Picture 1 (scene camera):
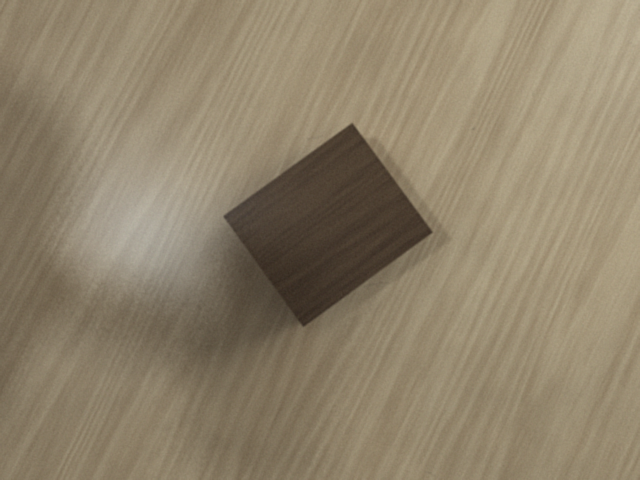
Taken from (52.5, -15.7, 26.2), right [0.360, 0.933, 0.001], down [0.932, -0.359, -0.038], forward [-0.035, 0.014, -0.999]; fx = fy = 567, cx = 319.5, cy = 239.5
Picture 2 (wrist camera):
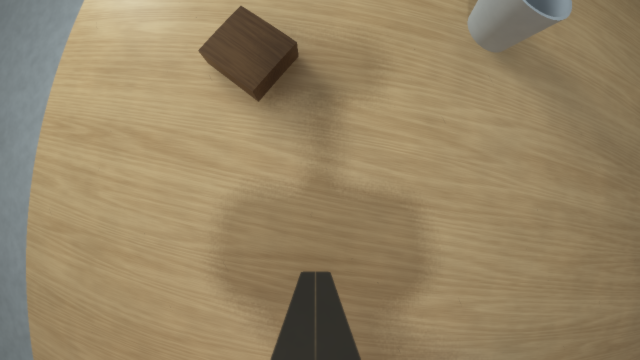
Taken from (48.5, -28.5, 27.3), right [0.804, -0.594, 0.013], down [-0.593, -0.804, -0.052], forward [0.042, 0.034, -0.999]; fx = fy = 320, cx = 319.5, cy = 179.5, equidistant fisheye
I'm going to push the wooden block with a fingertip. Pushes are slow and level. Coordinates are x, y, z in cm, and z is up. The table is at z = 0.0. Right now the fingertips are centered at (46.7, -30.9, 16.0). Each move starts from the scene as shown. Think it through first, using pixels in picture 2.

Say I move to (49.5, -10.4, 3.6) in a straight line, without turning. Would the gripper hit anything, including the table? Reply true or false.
Path of the gripper's tip: (315, 278) to (202, 20)
Height above the table: 16.0 cm to 3.6 cm
Nothing is in the way.
Answer: false

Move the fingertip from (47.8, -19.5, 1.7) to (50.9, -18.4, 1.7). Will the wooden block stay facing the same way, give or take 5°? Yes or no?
Center of mass: (249, 52)
Path: (244, 113) to (268, 82)
Looking along the push, its line passes 3.3 cm right of the center of mass.
Pushing on the right turns it counterclockwise.
Answer: No
